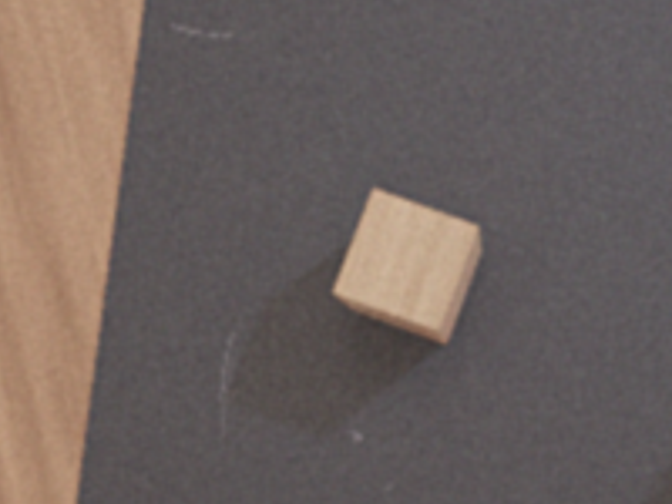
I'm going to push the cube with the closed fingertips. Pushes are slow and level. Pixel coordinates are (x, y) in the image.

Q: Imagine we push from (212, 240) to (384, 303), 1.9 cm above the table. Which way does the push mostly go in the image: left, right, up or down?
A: right

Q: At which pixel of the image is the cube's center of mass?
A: (411, 269)

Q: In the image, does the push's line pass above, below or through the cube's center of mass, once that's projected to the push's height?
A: Below it

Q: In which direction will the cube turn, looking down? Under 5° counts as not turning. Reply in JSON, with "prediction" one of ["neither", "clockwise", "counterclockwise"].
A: {"prediction": "counterclockwise"}
